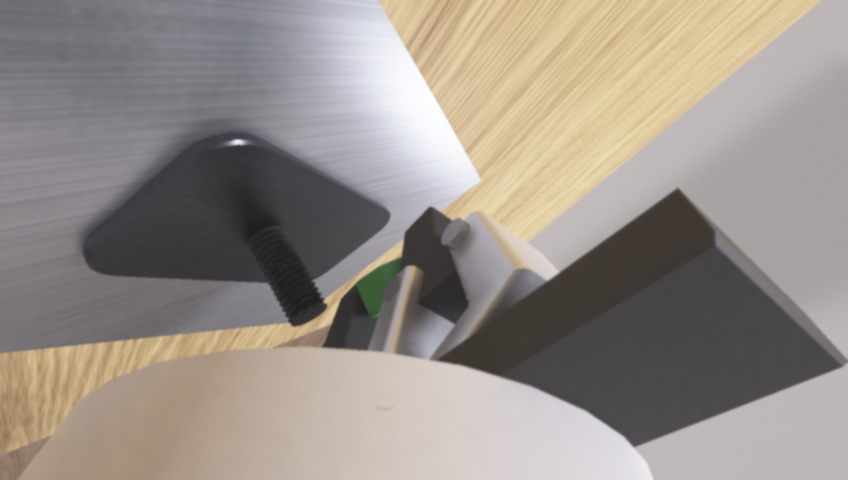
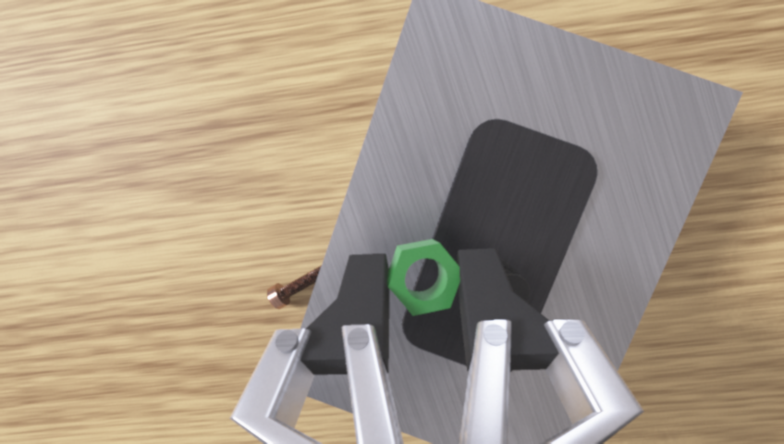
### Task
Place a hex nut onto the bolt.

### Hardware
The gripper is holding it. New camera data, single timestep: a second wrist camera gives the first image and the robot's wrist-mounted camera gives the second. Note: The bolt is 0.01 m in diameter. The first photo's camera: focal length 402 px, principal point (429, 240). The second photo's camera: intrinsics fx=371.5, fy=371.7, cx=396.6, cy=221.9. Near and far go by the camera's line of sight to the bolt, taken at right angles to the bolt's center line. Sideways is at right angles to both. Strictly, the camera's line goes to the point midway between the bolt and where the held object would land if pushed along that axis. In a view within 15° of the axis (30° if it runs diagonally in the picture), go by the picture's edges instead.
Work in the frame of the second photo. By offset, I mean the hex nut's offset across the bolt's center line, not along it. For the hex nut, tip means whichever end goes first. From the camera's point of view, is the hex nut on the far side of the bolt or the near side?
The near side
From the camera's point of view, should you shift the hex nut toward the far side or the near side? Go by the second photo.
The far side
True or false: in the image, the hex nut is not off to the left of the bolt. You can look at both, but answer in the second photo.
False
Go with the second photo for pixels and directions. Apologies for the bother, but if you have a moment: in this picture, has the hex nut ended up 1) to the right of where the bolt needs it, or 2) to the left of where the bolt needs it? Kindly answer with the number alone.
2
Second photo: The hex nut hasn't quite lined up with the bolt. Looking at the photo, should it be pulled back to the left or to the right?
It should be pulled back to the right.
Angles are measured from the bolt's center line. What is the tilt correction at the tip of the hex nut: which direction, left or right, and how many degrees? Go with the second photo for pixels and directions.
Right, 10°
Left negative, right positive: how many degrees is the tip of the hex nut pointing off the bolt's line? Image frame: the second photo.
-10°
